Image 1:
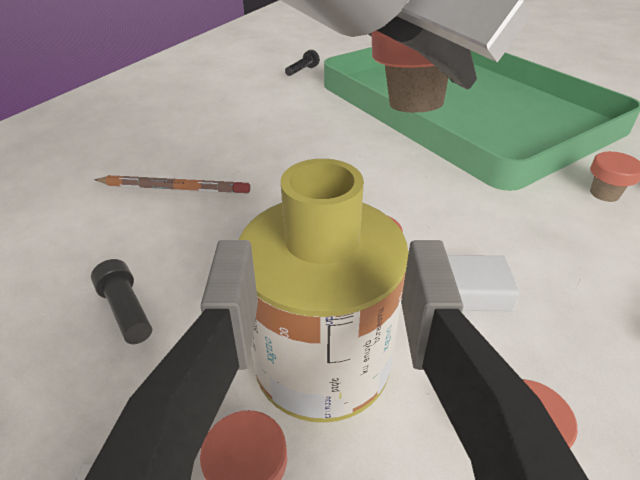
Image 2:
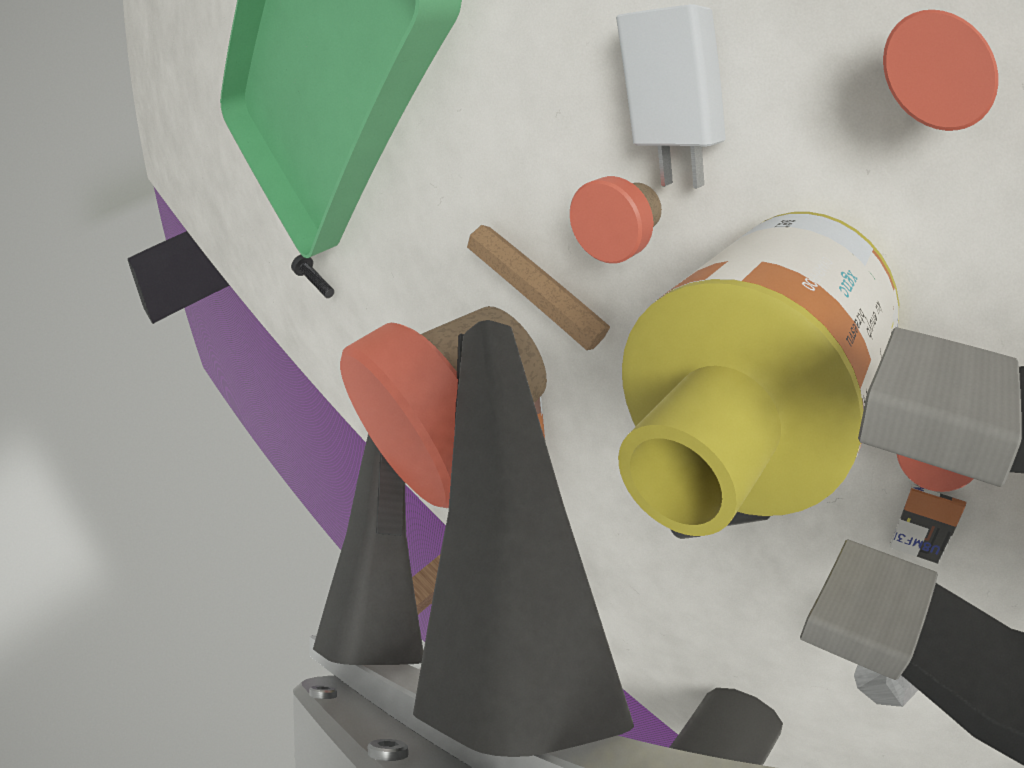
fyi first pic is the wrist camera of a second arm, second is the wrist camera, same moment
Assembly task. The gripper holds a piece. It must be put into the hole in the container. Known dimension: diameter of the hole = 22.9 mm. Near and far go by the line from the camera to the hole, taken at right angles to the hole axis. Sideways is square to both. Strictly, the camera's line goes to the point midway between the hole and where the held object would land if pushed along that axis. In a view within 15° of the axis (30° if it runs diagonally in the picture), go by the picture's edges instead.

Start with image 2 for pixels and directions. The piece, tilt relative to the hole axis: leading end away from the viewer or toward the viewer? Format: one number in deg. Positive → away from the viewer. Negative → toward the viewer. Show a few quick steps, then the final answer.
Leading end at [508, 353]
20 mm back along its center line: [421, 411]
If it were straight, that would be at [426, 407]
The difference has a component of 8.2 px away from the viewer
At about 2.97 px/mm, that's 8.2 / 2.97 = 2.8 mm
Its back end leans asin(2.8 / 20) = 8° that way, so its leading end points toward the viewer
Answer: -8
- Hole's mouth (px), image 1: [322, 180]
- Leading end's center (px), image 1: [416, 103]
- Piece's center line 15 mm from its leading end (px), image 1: [417, 61]
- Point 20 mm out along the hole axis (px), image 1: [322, 128]
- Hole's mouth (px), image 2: [674, 483]
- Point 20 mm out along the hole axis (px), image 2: [622, 544]
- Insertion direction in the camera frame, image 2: [0.67, -0.47, 0.57]
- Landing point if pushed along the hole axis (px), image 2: [566, 316]
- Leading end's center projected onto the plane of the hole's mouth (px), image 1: [410, 145]
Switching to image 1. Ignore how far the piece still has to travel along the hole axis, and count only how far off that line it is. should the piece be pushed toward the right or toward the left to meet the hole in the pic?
toward the left
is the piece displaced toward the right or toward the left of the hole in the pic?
toward the right
